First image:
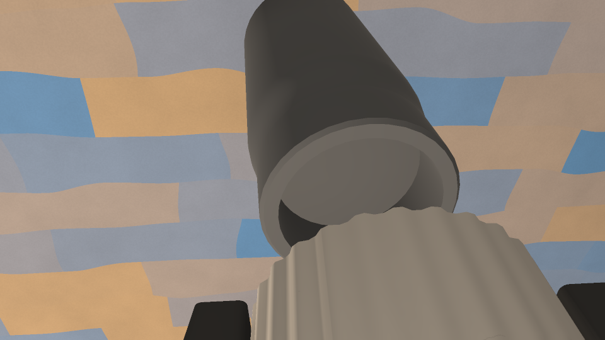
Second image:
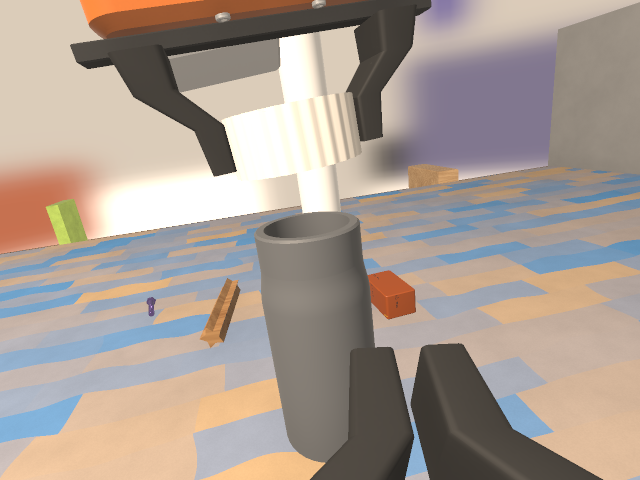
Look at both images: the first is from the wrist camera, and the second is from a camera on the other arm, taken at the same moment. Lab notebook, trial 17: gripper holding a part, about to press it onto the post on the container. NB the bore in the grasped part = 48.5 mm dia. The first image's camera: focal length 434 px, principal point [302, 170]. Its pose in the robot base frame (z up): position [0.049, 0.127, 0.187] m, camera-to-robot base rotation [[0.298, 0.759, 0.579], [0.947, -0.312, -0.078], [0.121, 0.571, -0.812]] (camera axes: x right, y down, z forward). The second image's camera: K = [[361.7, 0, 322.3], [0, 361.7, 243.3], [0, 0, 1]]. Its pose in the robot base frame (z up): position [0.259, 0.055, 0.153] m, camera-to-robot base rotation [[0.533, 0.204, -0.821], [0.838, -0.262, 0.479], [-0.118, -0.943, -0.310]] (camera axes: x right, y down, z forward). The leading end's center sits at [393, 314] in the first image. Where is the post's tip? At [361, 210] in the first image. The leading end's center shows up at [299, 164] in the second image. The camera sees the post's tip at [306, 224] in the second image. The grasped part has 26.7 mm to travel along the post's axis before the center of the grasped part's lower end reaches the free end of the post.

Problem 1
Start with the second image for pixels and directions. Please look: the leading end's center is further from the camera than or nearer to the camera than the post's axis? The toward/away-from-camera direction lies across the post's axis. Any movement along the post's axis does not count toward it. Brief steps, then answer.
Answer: The second image: leading end at [299, 164], post at [306, 224]
The first image: leading end at [393, 314], post at [361, 210]
Let g be the gap along the axis, d the offset away from the second image's camera, and s the offset to the right in the second image
s ≈ 0.5 mm
In the second image it looks 25.1 mm out along the axis: 0.97 g + 0.25 d = 25.1
In the first image it looks 20.3 mm out along the axis: 0.68 g - 0.63 d + 0.37 s = 20.3
Solving: g = 26.7 mm, d = -3.1 mm
Answer: Nearer

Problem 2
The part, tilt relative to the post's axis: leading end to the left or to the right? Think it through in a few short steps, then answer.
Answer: Leading end at [299, 164]
20 mm back along its center line: [288, 115]
If it were straight, that would be at [292, 114]
The difference has a component of 4.2 px to the left
At about 2.49 px/mm, that's 4.2 / 2.49 = 1.7 mm
Its tail end leans asin(1.7 / 20) = 5° that way, so its leading end points to the right
Answer: Right

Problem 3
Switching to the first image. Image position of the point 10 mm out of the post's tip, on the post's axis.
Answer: [372, 240]

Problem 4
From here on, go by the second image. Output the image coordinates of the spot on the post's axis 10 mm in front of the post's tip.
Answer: [303, 202]

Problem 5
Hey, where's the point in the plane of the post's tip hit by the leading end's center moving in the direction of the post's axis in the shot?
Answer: [308, 225]

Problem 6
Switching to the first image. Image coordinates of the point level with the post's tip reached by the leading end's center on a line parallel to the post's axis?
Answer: [360, 219]
